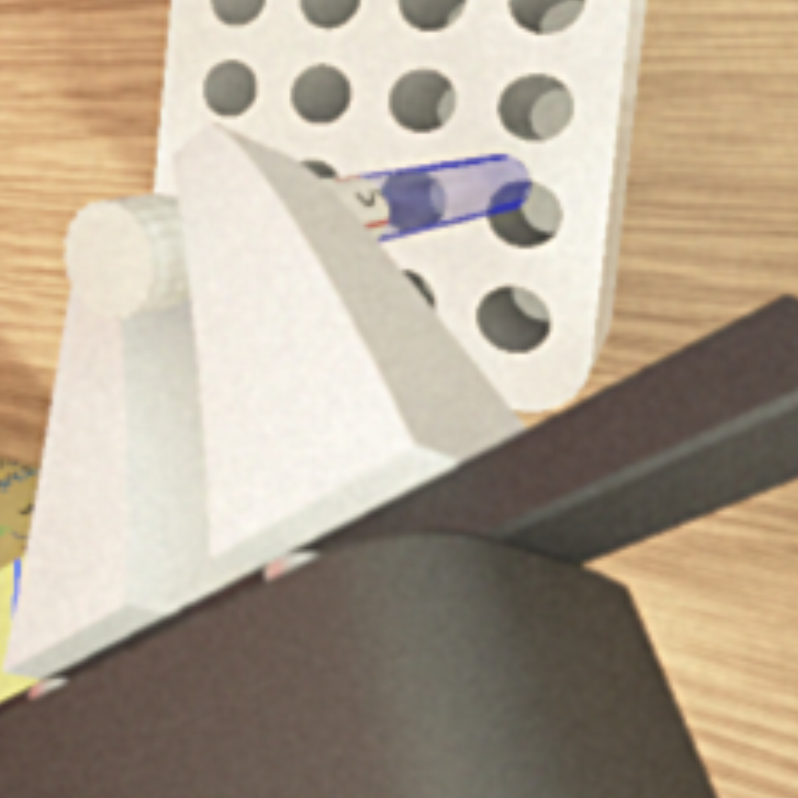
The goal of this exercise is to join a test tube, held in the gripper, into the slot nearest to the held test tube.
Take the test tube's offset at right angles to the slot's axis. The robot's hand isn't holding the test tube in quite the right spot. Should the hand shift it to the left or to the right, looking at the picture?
It should shift it to the right.
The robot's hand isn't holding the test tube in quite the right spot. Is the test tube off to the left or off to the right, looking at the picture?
It's off to the left.
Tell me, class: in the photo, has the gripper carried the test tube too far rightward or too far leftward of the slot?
It has carried it too far leftward.
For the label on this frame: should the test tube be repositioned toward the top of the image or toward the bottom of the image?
Bottom
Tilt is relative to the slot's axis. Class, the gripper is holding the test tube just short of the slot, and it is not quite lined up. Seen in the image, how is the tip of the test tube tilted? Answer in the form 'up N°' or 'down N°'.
up 4°
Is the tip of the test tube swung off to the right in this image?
Yes.
